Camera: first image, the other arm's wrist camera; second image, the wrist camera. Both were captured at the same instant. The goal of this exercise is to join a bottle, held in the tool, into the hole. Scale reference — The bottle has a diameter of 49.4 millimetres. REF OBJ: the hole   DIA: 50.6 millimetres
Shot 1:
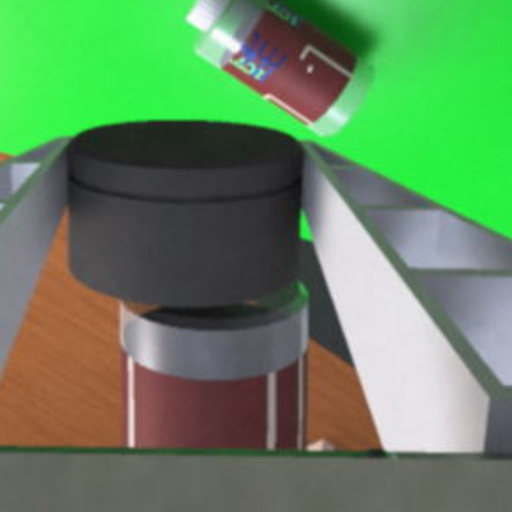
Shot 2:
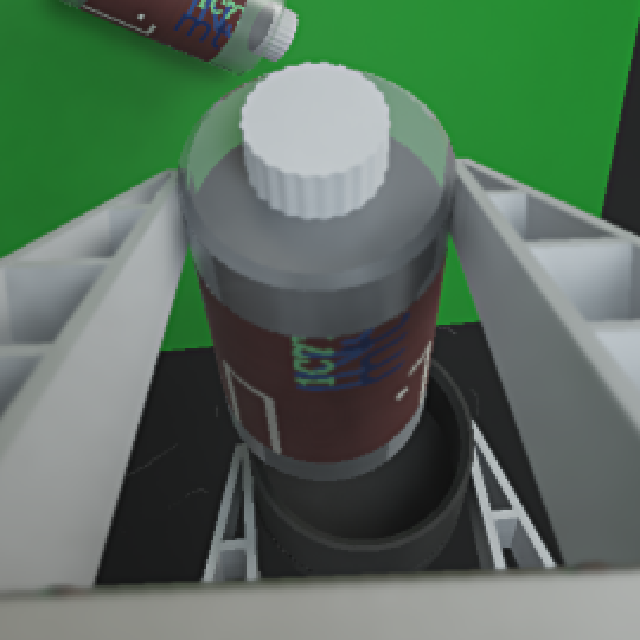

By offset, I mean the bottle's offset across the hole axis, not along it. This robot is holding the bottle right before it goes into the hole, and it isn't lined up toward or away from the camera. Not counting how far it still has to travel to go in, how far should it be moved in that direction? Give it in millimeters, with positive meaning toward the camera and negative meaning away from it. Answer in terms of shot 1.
+9 mm
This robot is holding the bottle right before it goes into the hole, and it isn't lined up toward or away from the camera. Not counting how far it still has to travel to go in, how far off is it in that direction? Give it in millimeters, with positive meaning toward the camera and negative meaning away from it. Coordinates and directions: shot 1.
-9 mm
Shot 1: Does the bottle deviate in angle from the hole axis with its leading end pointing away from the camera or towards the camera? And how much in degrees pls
away, 3°
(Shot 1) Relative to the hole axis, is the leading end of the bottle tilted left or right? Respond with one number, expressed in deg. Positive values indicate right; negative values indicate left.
-1
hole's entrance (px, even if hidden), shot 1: [184, 258]
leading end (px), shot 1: [213, 284]
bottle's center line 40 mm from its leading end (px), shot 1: [213, 430]
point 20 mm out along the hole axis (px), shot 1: [182, 334]
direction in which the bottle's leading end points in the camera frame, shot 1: [0.00, -1.00, -0.07]
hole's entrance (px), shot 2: [360, 433]
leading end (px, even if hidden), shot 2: [325, 384]
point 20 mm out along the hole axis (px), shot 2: [363, 396]
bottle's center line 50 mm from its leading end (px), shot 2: [321, 281]
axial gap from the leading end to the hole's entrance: 10 mm
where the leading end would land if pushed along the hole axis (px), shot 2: [325, 403]
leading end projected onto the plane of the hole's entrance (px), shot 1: [214, 246]
